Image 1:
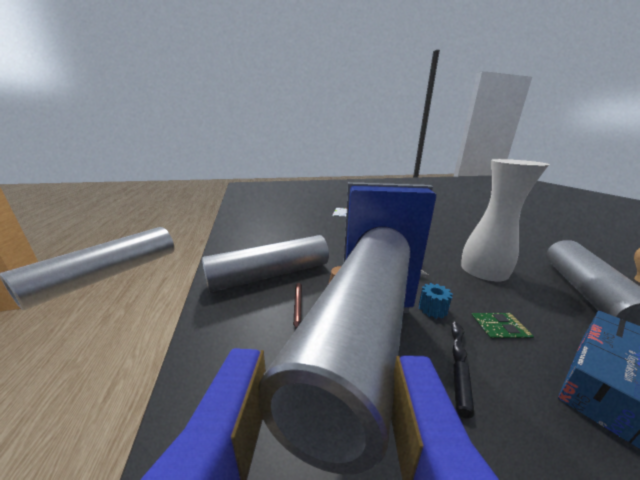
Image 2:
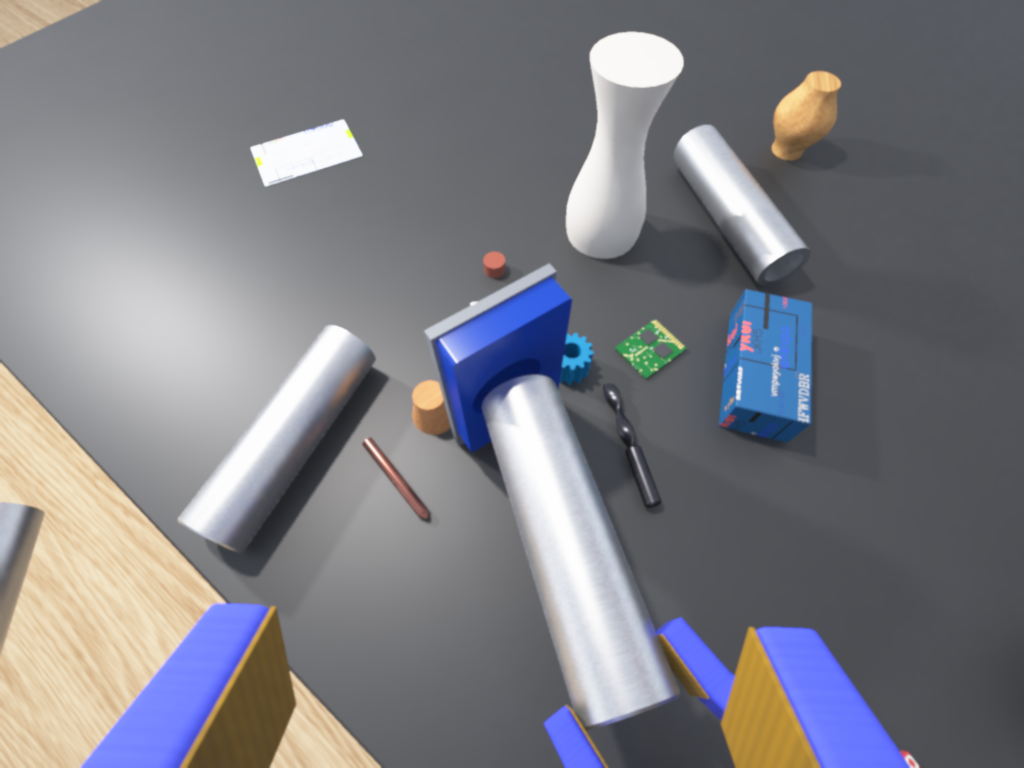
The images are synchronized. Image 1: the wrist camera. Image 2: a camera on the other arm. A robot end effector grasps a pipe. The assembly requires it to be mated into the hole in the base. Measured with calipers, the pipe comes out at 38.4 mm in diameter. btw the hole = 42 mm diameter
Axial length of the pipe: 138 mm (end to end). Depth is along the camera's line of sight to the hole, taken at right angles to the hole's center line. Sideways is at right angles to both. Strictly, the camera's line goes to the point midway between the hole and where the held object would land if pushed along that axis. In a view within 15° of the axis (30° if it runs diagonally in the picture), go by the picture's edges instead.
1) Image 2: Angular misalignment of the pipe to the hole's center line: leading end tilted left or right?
right
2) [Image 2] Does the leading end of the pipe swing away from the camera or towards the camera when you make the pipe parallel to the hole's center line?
towards
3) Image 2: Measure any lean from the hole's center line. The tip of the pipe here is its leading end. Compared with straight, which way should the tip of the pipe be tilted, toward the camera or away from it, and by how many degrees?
Toward the camera, 10°
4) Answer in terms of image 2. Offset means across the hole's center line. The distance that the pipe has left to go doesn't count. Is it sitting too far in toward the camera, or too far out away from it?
Too far in toward the camera
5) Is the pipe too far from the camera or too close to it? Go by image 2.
Too close to the camera, by 4 mm.
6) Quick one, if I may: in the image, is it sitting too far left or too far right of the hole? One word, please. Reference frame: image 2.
right
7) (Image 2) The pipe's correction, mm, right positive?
-1 mm
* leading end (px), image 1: (383, 251)
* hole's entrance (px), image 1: (380, 250)
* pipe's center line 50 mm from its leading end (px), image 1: (372, 280)
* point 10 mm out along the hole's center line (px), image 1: (382, 256)
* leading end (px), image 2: (519, 398)
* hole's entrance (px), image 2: (507, 387)
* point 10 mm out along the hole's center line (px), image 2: (518, 401)
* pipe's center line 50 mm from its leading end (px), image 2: (551, 490)
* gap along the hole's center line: 11 mm
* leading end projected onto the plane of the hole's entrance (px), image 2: (507, 382)
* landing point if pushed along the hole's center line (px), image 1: (381, 245)
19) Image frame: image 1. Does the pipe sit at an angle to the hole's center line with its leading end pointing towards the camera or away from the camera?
away
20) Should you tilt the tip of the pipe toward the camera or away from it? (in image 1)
toward
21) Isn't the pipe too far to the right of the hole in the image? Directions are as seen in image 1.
Yes
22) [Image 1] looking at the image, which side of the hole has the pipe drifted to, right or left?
right
